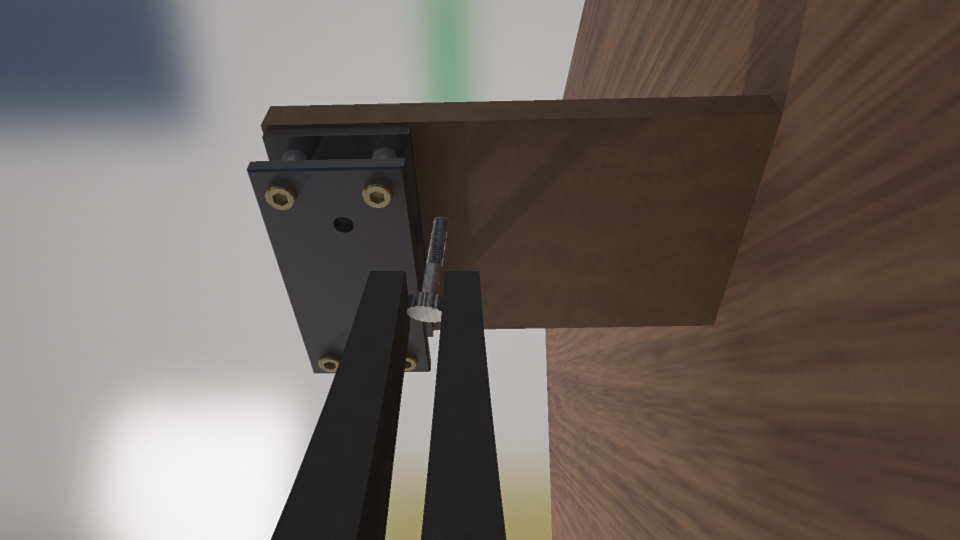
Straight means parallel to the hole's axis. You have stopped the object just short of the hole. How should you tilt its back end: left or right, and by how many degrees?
Right, 2°
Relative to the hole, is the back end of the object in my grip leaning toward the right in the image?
No
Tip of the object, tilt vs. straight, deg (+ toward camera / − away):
21°
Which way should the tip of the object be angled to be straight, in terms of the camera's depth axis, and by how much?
Away from the camera, 21°
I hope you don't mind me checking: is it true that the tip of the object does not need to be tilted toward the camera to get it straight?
Yes
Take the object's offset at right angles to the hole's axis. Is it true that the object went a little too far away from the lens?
No
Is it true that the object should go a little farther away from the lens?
Yes
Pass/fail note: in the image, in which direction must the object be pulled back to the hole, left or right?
Left
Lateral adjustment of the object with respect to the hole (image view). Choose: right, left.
Left
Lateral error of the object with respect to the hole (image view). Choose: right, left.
Right
